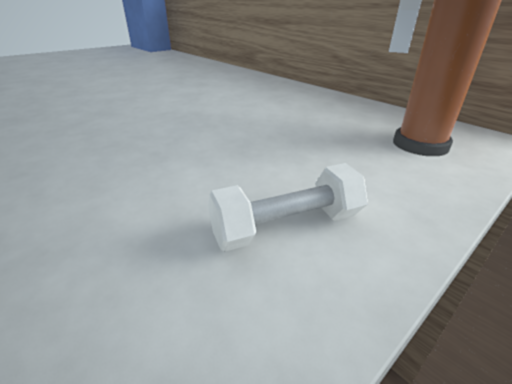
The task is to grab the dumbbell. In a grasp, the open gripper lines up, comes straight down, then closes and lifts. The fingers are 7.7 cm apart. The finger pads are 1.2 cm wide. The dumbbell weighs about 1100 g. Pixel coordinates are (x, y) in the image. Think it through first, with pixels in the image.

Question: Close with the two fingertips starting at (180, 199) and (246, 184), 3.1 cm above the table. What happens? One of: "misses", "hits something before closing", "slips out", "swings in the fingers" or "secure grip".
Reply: Way in: clear.
Between the pads: nothing. They close 1.2 cm to the side of it.
Answer: misses
